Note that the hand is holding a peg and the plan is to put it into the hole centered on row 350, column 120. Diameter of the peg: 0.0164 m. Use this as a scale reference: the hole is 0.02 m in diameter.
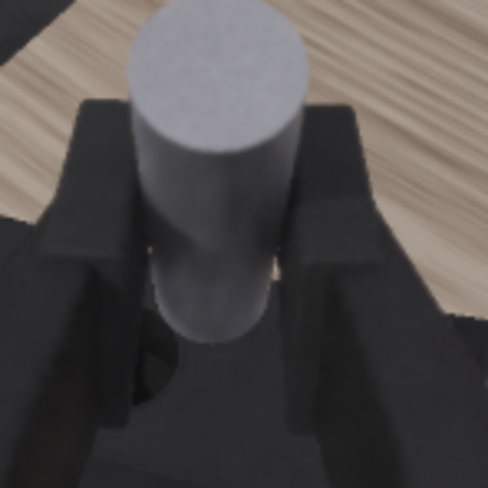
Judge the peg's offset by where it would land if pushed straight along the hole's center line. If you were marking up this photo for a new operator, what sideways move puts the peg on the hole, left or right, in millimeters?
Left, 15.4 mm

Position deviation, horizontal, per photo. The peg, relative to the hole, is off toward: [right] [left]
Right

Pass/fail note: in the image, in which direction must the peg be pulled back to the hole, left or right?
Left

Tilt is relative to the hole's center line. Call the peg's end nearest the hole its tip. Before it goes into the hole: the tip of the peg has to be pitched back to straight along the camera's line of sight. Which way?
Toward the lens

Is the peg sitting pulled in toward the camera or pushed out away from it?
Pulled in toward the camera, 5.1 mm.

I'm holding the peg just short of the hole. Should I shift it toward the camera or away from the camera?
I should shift it away from the camera.

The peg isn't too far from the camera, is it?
No, it isn't.
